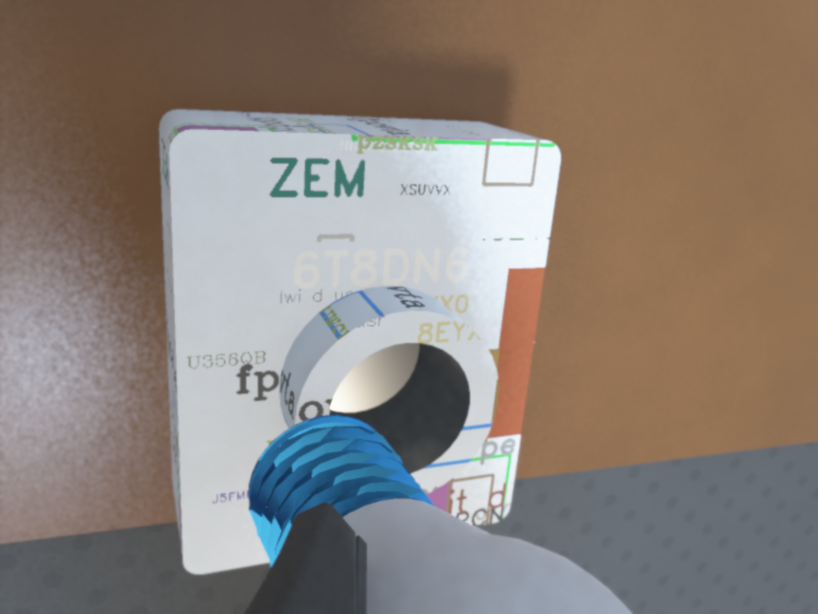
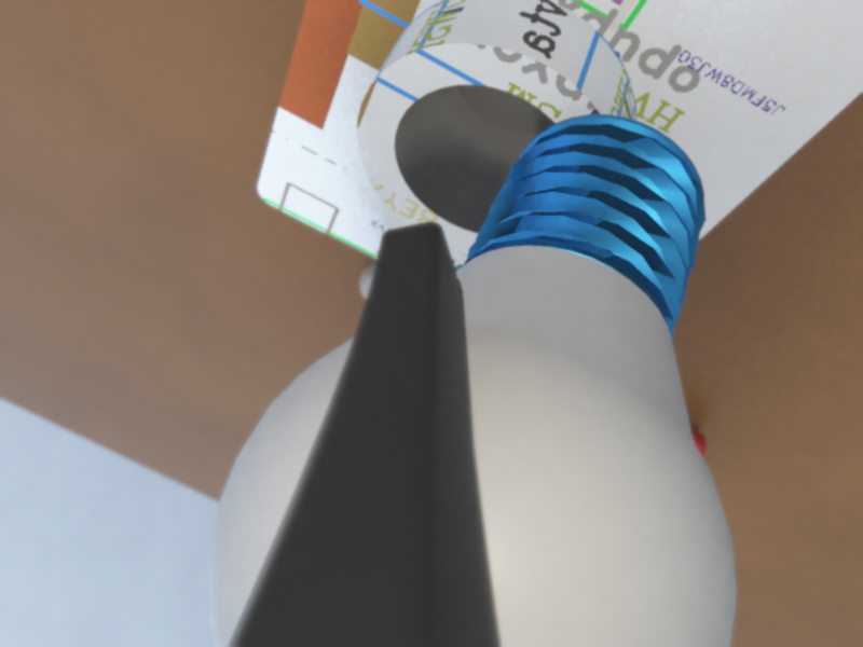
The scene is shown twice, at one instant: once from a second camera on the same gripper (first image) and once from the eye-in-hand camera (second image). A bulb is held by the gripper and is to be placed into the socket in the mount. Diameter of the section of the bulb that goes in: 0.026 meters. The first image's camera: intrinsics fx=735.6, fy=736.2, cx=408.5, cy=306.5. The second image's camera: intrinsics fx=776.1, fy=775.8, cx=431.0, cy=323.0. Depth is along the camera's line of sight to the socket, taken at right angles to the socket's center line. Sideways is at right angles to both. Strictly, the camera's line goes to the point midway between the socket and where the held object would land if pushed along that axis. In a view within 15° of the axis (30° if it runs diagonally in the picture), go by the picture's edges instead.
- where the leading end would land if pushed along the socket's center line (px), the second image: (611, 178)
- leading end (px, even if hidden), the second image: (607, 193)
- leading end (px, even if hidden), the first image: (319, 477)
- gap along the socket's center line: 3.2 mm

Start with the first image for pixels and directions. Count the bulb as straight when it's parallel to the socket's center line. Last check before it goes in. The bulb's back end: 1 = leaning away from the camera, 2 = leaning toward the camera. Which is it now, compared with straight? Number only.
1
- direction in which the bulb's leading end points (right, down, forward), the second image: [0.37, -0.71, 0.60]
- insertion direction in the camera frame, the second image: [0.31, -0.75, 0.58]

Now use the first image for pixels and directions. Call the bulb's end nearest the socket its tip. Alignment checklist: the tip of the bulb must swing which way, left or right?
right

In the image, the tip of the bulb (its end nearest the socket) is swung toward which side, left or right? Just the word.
left
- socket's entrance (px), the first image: (401, 412)
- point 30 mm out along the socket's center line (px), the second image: (415, 325)

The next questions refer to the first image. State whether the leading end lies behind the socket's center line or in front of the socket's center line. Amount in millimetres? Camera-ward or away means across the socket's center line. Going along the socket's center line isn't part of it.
0.4 mm behind
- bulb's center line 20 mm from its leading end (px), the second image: (567, 297)
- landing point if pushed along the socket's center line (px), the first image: (315, 467)
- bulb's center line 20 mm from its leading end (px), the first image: (361, 550)
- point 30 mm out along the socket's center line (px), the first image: (473, 510)

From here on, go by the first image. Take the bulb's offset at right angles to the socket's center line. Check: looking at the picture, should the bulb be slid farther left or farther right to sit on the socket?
Farther right

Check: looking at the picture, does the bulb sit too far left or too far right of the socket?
Too far left
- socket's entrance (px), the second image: (483, 167)

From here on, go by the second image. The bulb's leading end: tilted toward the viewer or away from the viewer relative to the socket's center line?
away

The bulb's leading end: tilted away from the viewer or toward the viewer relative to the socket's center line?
away

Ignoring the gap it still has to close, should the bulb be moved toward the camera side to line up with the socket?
No
